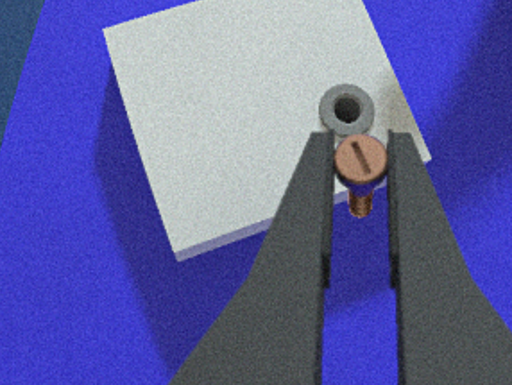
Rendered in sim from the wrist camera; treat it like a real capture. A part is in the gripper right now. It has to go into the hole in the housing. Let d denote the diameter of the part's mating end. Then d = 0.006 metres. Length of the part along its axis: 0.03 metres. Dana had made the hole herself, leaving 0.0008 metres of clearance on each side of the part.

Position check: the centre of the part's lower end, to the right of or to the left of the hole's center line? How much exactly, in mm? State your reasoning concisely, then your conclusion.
Tip at [360, 206], hole at [347, 109]
Gap along the axis ≈ 9.4 mm
Pushed straight in, it lands at [352, 213]
Its miss has a component of 5.6 px right
Scale that way ≈ 3.69 px/mm
Offset = 5.6 / 3.69 = 1.5 mm
Final answer: Right, 1.5 mm

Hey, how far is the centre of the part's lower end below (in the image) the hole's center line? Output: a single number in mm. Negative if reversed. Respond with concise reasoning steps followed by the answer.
Tip at [360, 206], hole at [347, 109]
Gap along the axis ≈ 9.4 mm
Pushed straight in, it lands at [352, 213]
Its miss has a component of 104.4 px toward the bottom of the picture
Scale that way ≈ 3.63 px/mm
Offset = 104.4 / 3.63 = 28.8 mm
Final answer: +28.8

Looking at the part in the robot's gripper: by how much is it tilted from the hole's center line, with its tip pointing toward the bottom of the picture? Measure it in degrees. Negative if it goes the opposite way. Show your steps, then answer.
Tip at [360, 206]
30 mm back along its center line: [360, 157]
If it were straight, that would be at [394, 177]
The difference has a component of 18.7 px toward the top of the picture
At about 4.75 px/mm, that's 18.7 / 4.75 = 3.9 mm
Its top leans asin(3.9 / 30) = 7° that way, so its tip points toward the bottom of the picture
Final answer: +7

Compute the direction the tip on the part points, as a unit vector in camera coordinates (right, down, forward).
[-0.02, 0.38, 0.92]

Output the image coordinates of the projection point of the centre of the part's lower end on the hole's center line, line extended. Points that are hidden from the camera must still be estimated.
[355, 96]

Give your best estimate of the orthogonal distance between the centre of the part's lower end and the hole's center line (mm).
28.8 mm

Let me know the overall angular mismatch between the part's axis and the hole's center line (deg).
15°
